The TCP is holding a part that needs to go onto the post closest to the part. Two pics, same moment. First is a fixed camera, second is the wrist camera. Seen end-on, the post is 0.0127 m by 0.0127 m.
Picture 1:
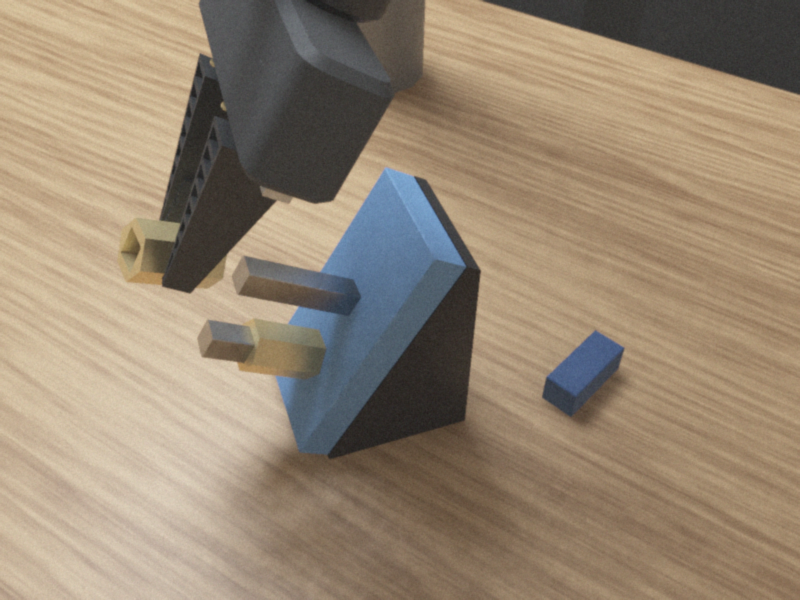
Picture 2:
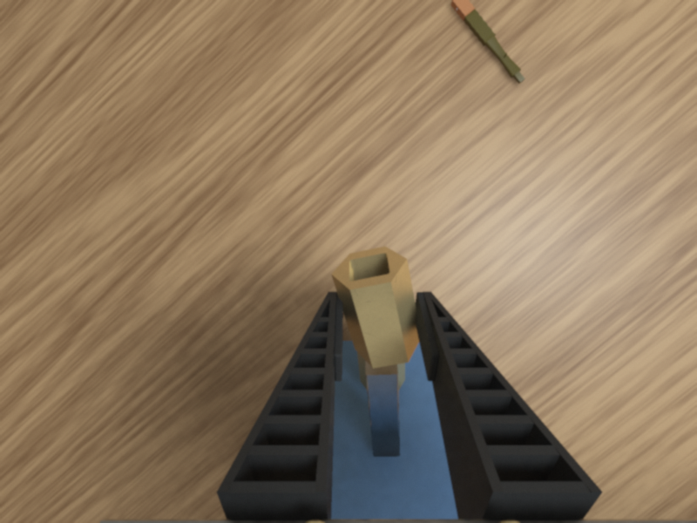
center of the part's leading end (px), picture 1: (212, 259)
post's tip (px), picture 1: (240, 275)
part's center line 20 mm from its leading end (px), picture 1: (168, 254)
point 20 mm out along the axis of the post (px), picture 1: (195, 265)
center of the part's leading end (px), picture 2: (387, 343)
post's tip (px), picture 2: (381, 362)
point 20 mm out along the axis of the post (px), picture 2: (378, 325)
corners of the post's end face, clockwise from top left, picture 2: (365, 351), (395, 350), (398, 374), (365, 375)
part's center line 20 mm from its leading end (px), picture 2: (377, 303)
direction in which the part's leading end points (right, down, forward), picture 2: [0.23, 0.82, 0.53]
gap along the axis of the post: 13.2 mm
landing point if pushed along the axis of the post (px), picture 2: (389, 368)
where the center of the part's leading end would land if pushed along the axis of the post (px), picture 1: (241, 265)
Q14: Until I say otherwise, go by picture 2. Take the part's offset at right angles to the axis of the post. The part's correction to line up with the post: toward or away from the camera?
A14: Away
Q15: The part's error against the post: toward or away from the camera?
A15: Toward
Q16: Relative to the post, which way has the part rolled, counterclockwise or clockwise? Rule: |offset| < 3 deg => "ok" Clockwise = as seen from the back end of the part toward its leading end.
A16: ok
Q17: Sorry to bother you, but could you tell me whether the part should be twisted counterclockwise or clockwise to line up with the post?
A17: Clockwise
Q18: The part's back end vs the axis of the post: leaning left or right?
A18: left
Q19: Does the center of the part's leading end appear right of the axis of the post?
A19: yes
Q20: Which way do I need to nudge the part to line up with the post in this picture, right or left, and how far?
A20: Left, 3.0 mm
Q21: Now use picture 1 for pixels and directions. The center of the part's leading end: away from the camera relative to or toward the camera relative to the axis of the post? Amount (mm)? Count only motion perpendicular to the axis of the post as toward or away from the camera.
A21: 0.6 mm away
